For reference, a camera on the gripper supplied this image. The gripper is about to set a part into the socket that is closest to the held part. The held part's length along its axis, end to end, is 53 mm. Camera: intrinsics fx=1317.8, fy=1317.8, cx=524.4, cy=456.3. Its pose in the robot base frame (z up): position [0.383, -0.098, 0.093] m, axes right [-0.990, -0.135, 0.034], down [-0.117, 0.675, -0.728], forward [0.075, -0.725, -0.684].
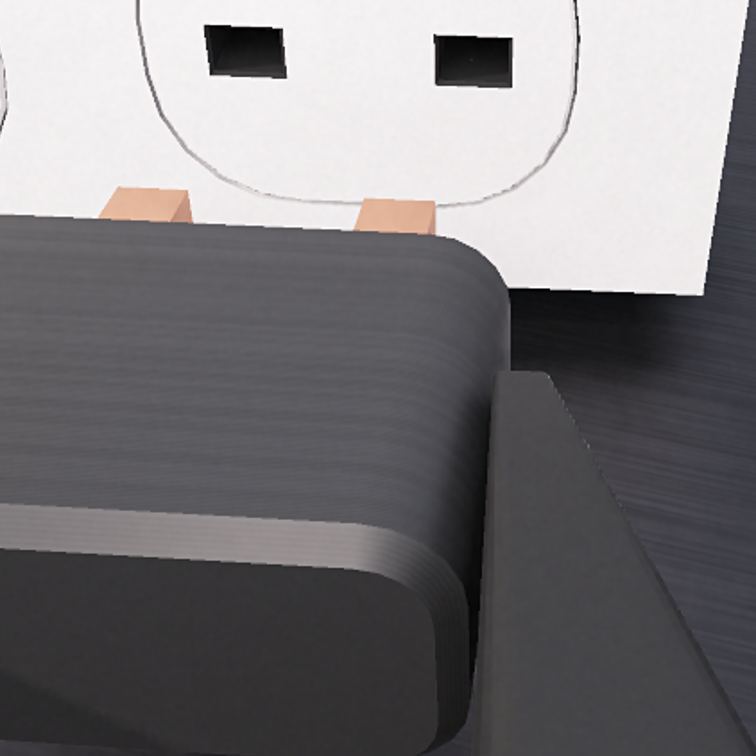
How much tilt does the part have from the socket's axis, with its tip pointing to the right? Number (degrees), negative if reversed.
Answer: 4
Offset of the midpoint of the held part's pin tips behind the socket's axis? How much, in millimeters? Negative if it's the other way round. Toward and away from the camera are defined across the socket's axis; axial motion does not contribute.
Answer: 7.1
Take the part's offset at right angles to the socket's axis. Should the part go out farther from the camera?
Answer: No
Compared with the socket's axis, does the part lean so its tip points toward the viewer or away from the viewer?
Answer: away
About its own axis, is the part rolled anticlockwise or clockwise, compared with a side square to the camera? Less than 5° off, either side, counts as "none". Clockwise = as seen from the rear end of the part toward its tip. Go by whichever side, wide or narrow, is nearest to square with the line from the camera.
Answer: anticlockwise
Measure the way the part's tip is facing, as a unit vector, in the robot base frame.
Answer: [0.06, -1.00, -0.07]
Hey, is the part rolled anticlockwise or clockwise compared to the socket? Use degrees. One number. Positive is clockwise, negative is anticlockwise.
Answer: -1
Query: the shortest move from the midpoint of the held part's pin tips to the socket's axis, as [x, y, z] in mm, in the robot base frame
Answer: [-5.3, -0.6, 5.8]
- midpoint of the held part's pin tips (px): (279, 211)
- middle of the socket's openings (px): (359, 57)
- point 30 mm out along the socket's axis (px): (316, 230)
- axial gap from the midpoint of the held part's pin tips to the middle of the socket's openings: 18.5 mm
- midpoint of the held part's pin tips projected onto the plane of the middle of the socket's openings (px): (309, 109)
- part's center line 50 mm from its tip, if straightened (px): (149, 655)
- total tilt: 5°
